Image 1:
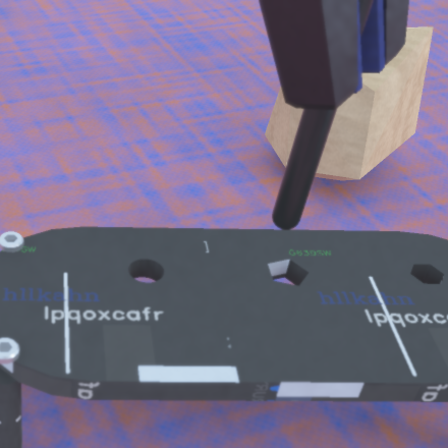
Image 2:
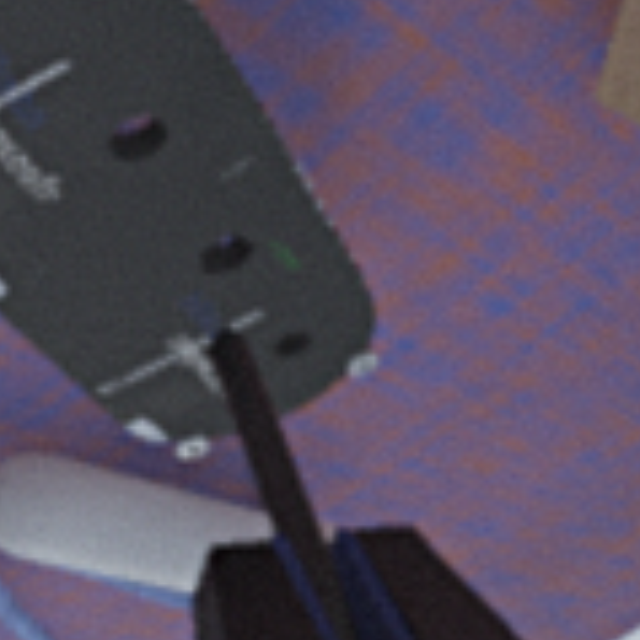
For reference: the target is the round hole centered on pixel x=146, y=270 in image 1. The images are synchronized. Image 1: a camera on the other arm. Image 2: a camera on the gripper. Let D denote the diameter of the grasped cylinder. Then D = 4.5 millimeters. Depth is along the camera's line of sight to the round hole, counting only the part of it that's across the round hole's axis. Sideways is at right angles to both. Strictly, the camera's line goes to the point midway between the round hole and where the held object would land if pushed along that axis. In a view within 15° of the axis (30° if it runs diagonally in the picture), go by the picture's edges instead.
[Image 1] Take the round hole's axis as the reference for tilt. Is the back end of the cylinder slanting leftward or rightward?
It slants rightward.

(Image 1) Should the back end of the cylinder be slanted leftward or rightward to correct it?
It should be slanted leftward.

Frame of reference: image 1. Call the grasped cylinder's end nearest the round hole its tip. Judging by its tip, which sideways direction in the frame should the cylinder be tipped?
Right

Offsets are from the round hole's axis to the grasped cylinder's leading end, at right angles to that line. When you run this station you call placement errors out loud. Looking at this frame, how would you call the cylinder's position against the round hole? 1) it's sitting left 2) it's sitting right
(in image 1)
2

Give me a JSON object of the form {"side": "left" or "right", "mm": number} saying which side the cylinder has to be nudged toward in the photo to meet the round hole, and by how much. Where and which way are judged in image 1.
{"side": "left", "mm": 20.7}

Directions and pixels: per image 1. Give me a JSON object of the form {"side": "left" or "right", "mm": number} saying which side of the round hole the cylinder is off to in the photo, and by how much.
{"side": "right", "mm": 20.7}

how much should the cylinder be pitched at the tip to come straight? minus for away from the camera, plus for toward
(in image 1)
-3°

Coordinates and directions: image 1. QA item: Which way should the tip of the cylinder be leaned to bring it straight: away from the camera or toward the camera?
The tip should be leaned 3° away from the camera.

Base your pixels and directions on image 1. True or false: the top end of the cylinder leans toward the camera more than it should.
False
